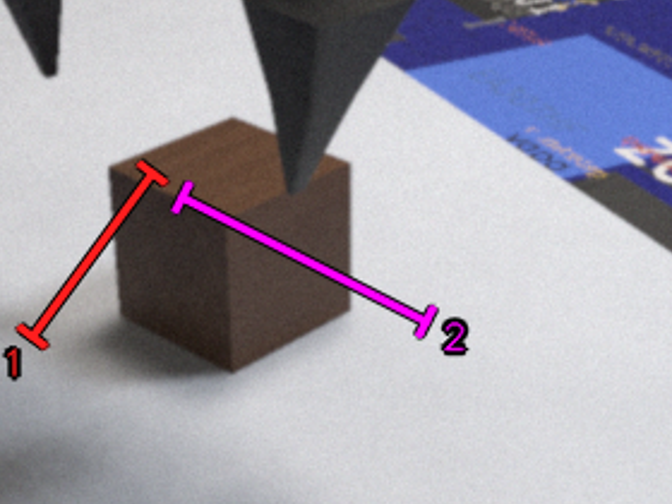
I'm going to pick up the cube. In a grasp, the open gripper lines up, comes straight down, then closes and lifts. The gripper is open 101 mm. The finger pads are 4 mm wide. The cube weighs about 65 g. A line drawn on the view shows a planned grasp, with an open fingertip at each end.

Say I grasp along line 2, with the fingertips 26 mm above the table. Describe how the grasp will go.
It's held firmly, and lifts cleanly.
